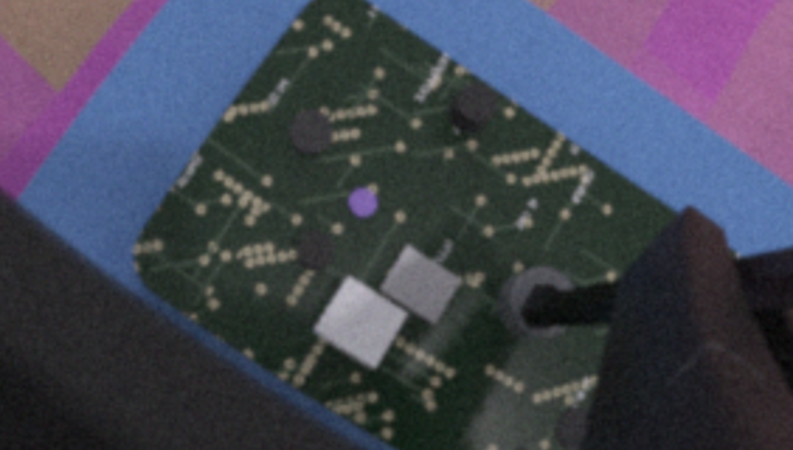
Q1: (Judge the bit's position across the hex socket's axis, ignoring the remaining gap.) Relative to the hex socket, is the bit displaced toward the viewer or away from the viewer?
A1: Toward the viewer
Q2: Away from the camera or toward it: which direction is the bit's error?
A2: Toward the camera.
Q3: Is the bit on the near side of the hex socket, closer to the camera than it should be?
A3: Yes
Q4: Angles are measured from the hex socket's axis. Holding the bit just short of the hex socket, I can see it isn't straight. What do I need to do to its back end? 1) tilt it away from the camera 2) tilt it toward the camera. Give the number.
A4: 2
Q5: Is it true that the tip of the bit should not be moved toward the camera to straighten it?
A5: Yes
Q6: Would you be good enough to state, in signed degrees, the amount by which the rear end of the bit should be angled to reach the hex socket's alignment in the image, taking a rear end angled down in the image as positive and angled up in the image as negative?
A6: -2°
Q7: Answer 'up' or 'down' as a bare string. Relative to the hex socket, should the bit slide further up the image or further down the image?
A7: up
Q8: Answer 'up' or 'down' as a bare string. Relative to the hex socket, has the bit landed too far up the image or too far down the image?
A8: down
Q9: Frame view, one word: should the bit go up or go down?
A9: up
